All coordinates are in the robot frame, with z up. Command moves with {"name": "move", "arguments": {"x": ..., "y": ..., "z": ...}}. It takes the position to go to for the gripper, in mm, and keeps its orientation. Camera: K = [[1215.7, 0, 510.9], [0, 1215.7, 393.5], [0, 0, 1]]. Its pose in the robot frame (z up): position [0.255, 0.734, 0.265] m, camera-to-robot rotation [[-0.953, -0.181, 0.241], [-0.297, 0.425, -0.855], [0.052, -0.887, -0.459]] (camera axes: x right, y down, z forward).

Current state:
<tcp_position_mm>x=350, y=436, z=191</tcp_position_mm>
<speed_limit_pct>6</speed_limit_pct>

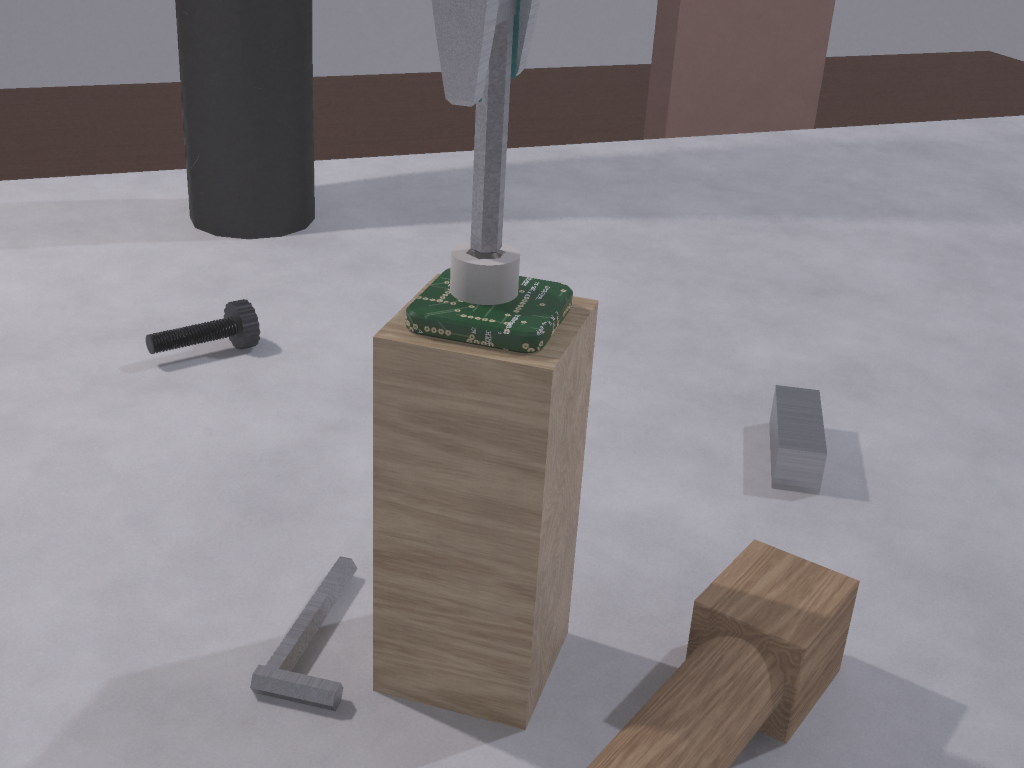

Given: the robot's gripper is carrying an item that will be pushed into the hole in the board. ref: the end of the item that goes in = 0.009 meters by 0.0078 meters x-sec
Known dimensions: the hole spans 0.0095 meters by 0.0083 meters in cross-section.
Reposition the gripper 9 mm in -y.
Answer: {"name": "move", "arguments": {"x": 350, "y": 427, "z": 191}}
